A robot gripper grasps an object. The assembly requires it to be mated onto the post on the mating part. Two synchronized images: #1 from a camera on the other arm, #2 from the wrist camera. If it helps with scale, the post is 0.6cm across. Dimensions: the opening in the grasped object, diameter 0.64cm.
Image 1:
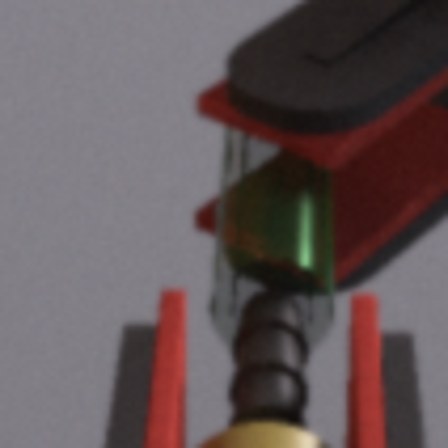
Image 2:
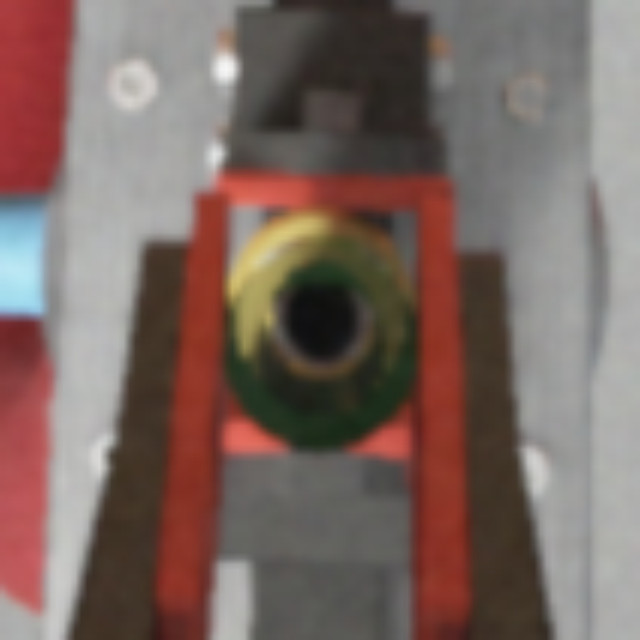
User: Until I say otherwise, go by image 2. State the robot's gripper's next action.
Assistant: It's lined up and straight, so push it straight on.
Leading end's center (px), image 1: [271, 313]
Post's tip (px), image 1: [271, 314]
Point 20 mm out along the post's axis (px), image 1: [276, 175]
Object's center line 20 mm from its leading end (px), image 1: [276, 173]
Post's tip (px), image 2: [320, 320]
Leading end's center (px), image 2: [321, 320]
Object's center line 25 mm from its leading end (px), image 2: [320, 343]
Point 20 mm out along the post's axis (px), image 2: [321, 338]
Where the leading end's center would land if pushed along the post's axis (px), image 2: [321, 320]
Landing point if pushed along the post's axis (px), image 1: [271, 314]
